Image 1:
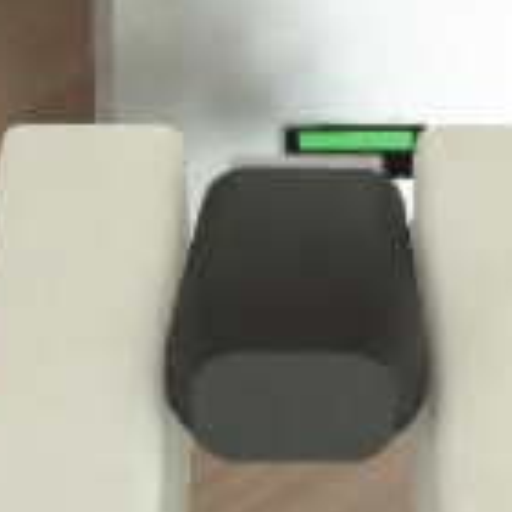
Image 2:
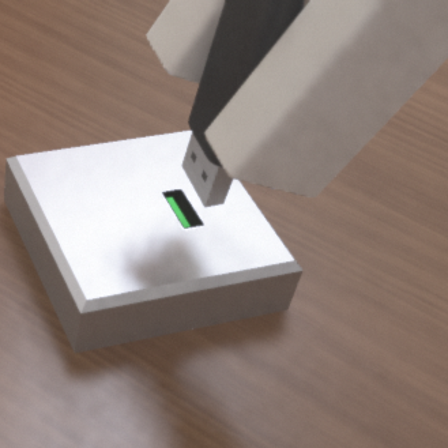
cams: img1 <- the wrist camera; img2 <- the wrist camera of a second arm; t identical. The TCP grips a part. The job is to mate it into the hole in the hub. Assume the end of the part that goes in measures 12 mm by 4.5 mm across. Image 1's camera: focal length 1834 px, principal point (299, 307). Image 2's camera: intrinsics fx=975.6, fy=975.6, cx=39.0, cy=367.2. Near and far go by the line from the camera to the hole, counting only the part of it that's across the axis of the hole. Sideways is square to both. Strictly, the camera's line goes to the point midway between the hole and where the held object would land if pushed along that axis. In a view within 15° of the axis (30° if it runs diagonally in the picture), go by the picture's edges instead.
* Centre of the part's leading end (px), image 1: (306, 182)
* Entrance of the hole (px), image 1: (356, 152)
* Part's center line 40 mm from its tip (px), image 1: (296, 350)
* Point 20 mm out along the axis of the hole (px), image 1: (391, 215)
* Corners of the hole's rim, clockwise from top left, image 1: (284, 125), (428, 123), (426, 179), (284, 181)
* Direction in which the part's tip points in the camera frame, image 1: [0.02, -0.31, 0.95]
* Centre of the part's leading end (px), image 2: (202, 185)
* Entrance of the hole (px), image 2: (182, 208)
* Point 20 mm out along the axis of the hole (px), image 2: (201, 130)
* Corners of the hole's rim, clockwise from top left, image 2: (160, 192), (181, 188), (205, 225), (183, 229)
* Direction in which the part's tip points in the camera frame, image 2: [-0.11, 0.55, 0.83]
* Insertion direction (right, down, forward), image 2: [-0.07, 0.65, 0.76]
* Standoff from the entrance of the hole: 10.7 mm
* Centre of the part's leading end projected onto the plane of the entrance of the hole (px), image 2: (192, 225)
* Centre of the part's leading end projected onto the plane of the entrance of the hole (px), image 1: (292, 150)
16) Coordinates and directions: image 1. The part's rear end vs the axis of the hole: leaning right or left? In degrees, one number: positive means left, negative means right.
6
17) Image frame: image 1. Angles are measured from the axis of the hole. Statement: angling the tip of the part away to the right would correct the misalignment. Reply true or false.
false
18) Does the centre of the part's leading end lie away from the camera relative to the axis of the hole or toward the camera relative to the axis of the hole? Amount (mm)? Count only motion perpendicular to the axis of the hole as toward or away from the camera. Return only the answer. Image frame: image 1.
Toward, 2.7 mm
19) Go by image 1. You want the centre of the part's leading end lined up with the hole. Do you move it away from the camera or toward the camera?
Away
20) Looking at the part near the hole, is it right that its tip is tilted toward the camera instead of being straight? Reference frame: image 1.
No
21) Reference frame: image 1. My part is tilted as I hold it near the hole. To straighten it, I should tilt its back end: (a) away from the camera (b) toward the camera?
a
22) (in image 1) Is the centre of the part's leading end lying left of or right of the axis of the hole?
Left
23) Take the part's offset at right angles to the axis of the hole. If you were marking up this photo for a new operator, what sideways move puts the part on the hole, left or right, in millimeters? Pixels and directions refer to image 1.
Right, 4.8 mm
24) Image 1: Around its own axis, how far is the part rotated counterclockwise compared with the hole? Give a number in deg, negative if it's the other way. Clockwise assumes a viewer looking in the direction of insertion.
1
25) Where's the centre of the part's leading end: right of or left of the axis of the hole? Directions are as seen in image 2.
Right
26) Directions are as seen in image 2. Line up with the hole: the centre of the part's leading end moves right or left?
Left
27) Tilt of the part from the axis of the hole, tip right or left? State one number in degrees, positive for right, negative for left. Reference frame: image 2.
-4
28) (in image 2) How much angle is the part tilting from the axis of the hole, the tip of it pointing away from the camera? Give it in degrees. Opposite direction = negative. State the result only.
6
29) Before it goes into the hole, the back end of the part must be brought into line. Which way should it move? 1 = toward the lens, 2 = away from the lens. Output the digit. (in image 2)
2
